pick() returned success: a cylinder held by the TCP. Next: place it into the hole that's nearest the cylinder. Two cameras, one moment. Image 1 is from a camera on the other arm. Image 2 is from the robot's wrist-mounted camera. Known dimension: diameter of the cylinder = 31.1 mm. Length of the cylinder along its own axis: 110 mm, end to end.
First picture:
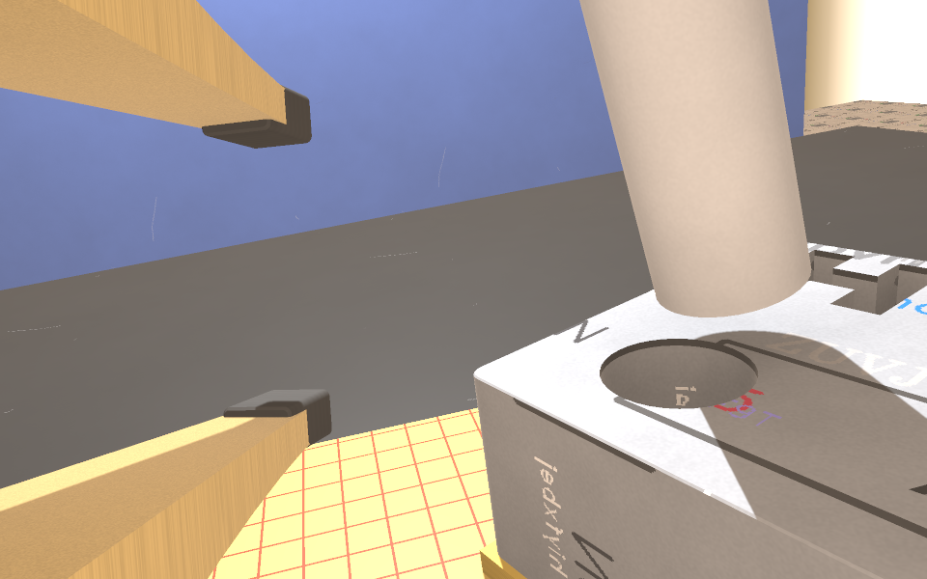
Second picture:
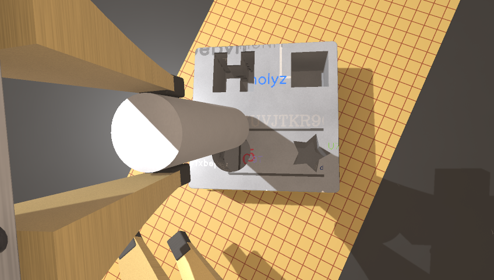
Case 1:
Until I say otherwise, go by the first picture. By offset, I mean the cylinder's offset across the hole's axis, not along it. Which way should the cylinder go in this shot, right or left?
It should go left.

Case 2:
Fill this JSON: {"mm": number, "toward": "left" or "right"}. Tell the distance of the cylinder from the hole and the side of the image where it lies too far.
{"mm": 10.8, "toward": "right"}

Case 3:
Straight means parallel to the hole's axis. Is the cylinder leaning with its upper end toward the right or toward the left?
Its upper end is leaning toward the left.

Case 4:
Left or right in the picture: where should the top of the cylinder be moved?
Right

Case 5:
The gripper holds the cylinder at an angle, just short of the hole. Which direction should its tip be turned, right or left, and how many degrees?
Left, 10 degrees

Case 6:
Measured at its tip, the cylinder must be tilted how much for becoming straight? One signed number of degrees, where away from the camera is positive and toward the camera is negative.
-6°

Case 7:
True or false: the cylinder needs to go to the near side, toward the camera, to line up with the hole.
True
